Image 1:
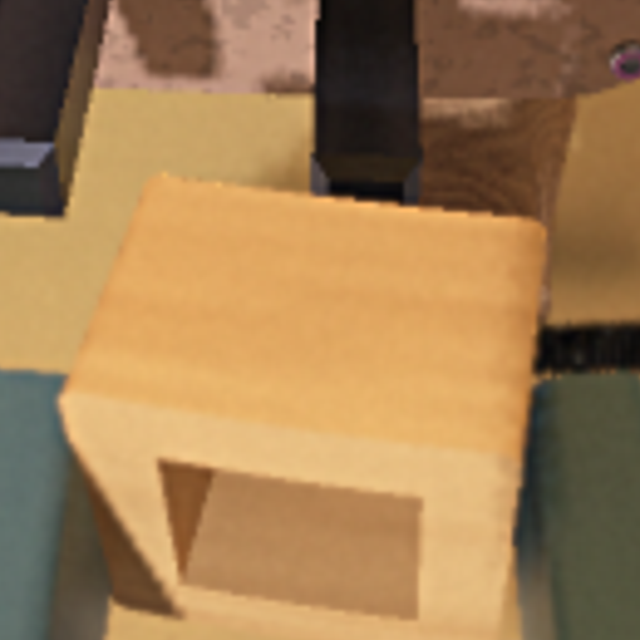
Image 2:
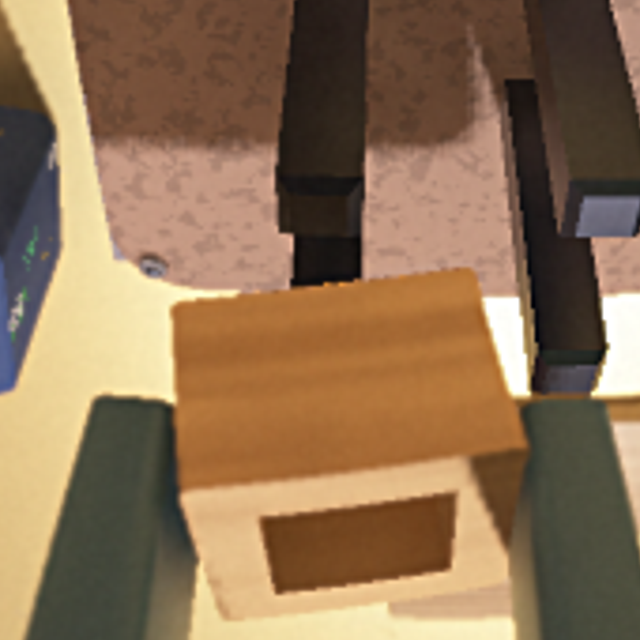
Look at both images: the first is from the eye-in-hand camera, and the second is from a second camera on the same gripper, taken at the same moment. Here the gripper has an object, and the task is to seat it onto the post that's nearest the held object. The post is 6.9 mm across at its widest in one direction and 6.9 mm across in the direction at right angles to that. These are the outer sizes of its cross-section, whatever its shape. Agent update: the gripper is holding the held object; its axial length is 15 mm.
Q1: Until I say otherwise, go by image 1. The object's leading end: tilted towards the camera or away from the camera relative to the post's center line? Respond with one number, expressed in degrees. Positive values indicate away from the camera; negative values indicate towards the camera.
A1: 0.2
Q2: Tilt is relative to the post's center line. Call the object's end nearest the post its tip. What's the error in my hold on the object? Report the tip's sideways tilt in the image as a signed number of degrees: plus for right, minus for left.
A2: 9.6°
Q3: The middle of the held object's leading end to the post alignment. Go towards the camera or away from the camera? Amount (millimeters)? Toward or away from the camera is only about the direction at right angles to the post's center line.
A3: 3.4 mm away
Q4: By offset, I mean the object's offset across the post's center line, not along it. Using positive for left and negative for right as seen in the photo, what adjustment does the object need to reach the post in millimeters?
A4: -1.2 mm
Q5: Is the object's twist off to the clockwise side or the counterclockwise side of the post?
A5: counterclockwise
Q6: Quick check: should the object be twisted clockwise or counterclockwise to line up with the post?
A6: clockwise
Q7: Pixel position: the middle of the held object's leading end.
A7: [345, 324]
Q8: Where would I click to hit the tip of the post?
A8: [365, 206]
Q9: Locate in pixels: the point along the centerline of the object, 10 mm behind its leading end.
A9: [311, 467]
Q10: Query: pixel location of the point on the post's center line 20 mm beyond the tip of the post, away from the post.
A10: [367, 467]
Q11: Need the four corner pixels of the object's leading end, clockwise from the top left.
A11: [145, 168], [547, 216], [520, 450], [179, 405]
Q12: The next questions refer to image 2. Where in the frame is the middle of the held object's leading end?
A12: [329, 369]
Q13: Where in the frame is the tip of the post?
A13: [319, 215]
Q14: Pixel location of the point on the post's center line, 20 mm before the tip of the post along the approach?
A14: [306, 429]
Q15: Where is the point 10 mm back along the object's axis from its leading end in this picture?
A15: [349, 485]
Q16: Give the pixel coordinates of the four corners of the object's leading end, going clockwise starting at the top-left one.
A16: [167, 298], [476, 262], [463, 423], [206, 455]
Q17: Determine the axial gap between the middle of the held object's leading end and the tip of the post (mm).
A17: 12.5
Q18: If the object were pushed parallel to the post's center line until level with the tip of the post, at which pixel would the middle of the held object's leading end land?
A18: [335, 244]
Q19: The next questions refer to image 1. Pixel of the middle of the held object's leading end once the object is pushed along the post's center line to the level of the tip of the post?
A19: [346, 168]
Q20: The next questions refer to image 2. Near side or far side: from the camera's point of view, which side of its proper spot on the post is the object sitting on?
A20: Far side
